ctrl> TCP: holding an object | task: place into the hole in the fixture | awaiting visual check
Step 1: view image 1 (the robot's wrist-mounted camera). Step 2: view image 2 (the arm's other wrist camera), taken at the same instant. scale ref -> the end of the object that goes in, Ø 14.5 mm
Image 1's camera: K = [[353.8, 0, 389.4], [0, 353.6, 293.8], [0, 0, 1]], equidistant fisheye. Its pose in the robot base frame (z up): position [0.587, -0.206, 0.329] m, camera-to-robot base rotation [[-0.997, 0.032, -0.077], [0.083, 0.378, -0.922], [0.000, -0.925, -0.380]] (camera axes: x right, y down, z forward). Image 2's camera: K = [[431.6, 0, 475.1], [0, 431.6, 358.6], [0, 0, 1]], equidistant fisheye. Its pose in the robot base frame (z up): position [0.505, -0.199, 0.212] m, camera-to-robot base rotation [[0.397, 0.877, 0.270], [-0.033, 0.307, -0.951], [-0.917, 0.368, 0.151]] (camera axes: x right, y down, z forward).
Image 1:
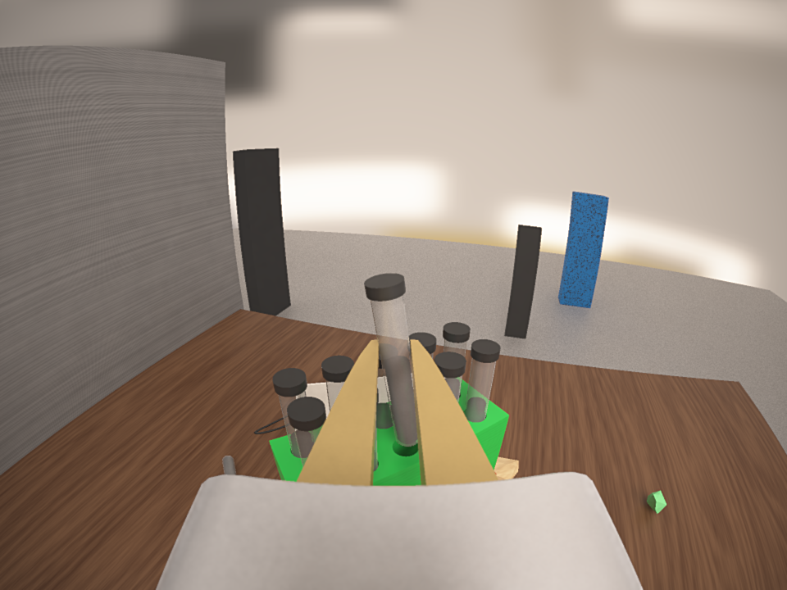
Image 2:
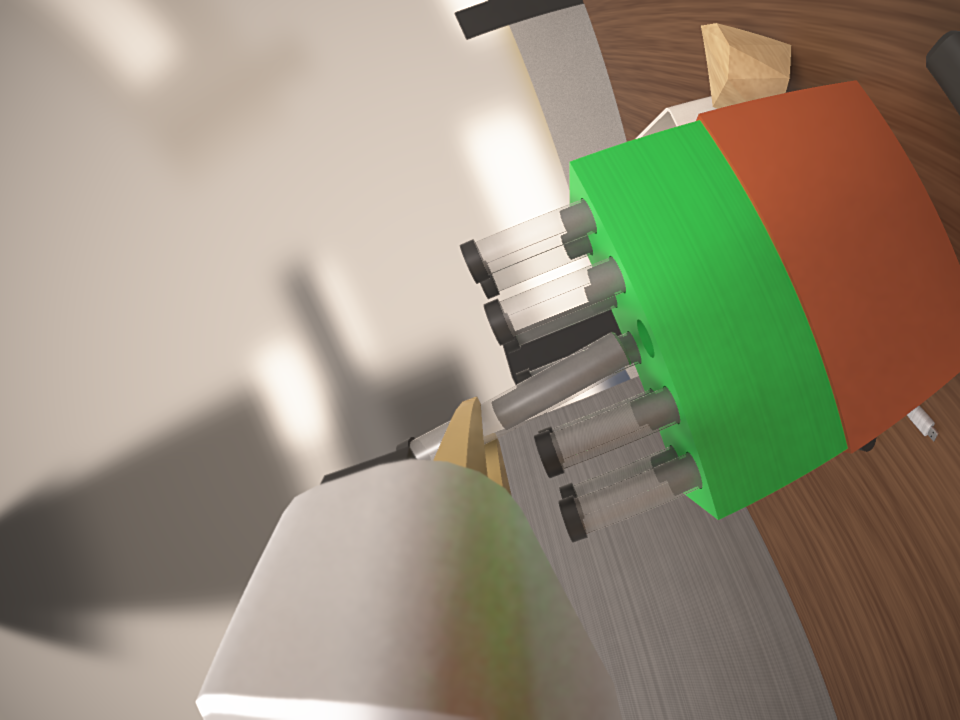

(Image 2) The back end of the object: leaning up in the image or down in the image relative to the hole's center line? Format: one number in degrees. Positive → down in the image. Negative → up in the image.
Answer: 7.2
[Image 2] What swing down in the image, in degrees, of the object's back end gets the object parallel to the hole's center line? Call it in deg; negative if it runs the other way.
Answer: -7.2
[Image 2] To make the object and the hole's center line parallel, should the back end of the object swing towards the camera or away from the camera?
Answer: Towards
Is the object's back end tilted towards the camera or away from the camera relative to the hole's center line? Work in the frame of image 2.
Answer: Away
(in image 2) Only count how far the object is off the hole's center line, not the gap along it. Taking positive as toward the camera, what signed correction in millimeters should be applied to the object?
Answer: -3.0 mm
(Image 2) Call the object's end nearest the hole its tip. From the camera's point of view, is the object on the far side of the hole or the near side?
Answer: The near side
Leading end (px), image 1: (408, 438)
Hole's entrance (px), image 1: (405, 446)
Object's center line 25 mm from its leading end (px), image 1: (403, 405)
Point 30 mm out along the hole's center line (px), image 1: (407, 409)
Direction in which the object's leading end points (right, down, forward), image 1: [0.14, 0.91, 0.38]
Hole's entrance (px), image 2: (645, 338)
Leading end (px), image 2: (622, 348)
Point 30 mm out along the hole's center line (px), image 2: (573, 368)
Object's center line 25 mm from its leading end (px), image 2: (563, 381)
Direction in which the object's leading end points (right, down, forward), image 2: [0.85, -0.48, -0.19]
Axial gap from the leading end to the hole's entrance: 10.3 mm
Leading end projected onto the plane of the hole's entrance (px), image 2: (647, 338)
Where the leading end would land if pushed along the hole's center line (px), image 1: (408, 450)
